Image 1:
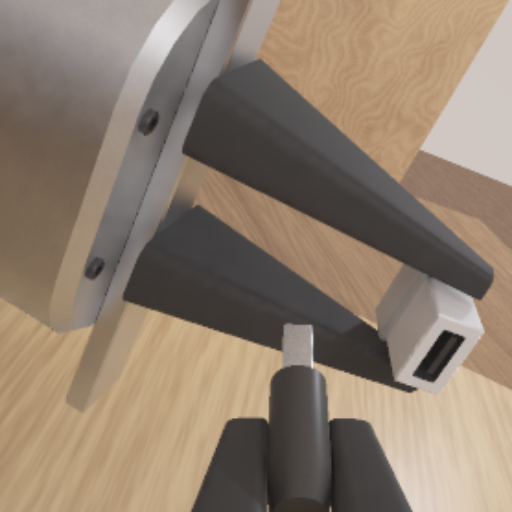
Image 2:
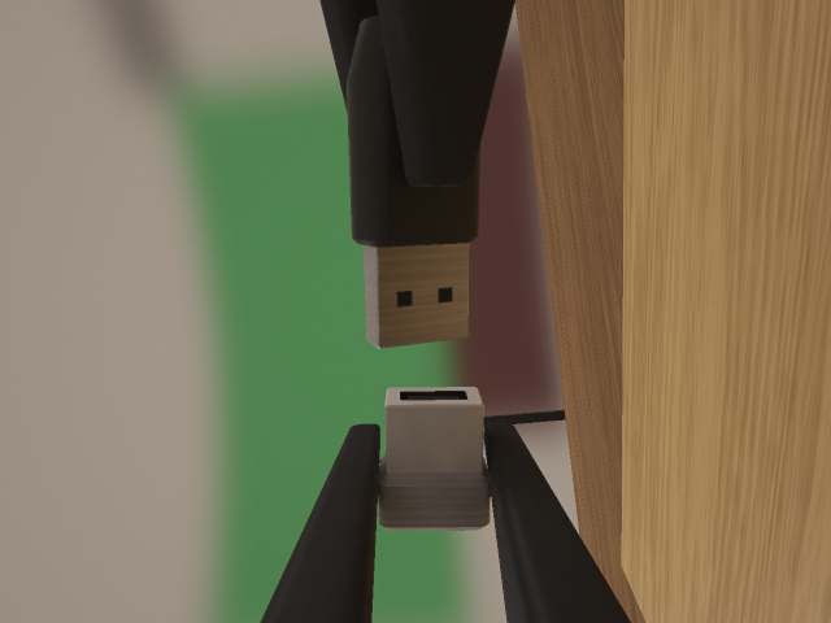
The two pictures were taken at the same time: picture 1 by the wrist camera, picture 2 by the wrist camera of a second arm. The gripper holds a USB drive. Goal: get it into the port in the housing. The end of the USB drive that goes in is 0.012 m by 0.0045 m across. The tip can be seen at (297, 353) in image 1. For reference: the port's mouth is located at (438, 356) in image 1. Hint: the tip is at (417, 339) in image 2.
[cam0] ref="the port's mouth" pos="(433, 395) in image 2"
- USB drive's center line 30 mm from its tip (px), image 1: (299, 497)
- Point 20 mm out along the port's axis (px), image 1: (458, 430)
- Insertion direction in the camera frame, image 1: [0.00, -0.55, 0.84]
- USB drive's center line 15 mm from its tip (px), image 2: (416, 216)
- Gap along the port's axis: 18.6 mm
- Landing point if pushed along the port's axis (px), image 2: (418, 478)
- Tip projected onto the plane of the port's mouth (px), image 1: (295, 289)
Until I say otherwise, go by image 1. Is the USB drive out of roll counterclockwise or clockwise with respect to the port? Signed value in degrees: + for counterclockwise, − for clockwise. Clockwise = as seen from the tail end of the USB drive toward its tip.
24
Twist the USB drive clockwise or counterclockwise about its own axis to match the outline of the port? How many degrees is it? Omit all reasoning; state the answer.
Clockwise, 24 degrees
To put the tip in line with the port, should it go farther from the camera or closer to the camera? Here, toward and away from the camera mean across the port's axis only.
Farther
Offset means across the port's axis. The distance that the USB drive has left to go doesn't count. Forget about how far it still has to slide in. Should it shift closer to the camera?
No
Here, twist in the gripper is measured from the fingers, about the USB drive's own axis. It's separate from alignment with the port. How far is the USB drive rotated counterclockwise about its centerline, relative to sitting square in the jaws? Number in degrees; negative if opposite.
1
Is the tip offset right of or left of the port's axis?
Left
